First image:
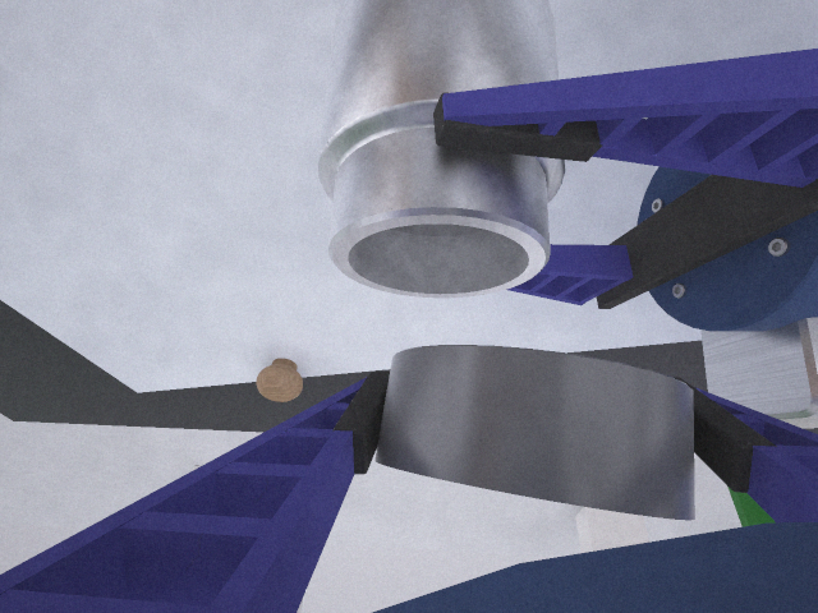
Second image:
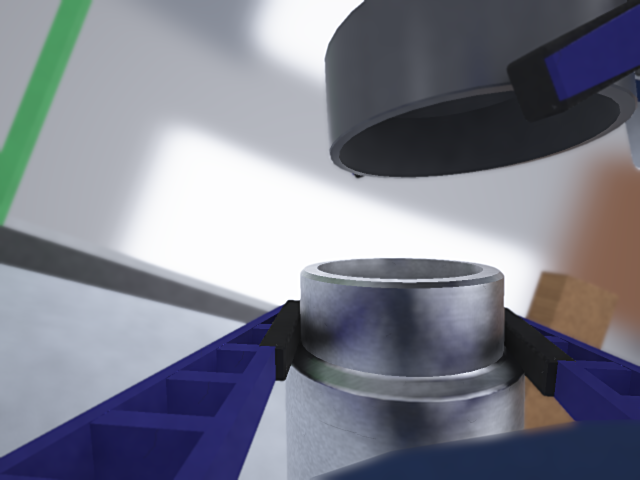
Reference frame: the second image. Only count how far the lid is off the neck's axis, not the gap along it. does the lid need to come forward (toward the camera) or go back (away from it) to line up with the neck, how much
back, 15.0 mm
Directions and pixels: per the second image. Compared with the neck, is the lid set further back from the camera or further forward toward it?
Further forward
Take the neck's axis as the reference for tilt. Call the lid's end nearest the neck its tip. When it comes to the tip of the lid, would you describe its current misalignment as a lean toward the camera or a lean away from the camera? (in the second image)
Toward
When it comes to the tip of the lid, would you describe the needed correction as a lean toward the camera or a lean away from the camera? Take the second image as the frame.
Away
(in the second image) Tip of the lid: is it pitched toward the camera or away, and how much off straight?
Toward, 6°
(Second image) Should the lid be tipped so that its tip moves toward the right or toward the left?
Its tip should move toward the left.
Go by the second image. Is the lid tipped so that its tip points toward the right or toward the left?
Its tip points toward the right.
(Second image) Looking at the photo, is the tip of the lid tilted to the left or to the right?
To the right.
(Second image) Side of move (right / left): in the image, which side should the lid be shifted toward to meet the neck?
Left
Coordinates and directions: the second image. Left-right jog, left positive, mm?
15.8 mm
